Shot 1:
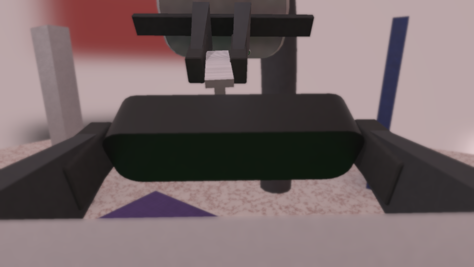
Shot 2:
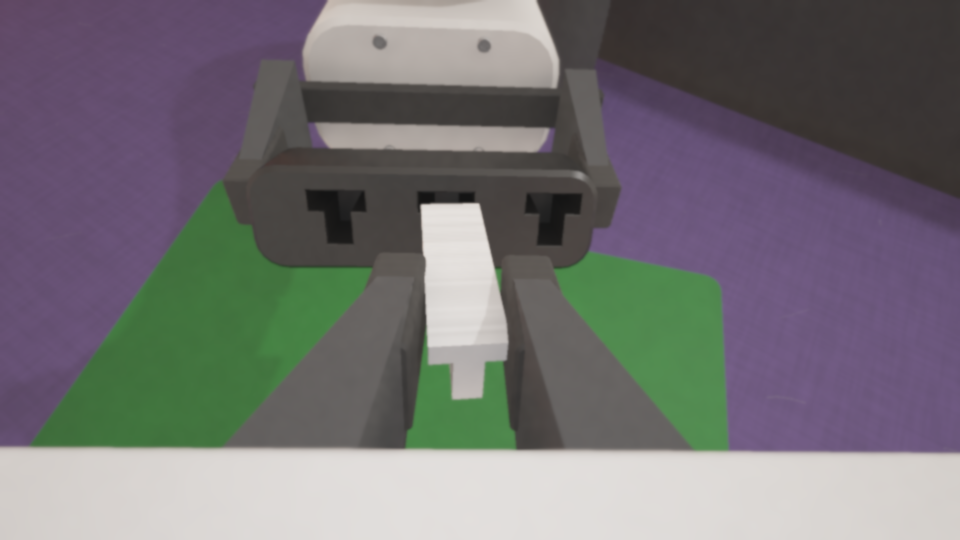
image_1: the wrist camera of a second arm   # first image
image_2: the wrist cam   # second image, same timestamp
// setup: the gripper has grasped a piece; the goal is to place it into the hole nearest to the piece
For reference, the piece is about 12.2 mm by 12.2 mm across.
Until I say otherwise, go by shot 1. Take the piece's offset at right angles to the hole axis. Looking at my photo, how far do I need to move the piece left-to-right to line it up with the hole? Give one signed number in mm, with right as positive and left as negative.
+1.1 mm

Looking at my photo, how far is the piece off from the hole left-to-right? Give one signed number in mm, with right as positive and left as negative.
-1.1 mm

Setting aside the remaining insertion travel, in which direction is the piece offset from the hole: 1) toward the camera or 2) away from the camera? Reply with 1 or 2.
1

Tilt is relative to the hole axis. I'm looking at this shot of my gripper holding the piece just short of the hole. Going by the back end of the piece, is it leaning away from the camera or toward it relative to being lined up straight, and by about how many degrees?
Away from the camera, 11.2°

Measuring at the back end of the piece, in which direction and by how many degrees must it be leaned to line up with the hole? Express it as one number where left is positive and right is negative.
-3.1°

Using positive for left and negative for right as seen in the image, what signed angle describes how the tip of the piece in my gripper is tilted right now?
-3.1°
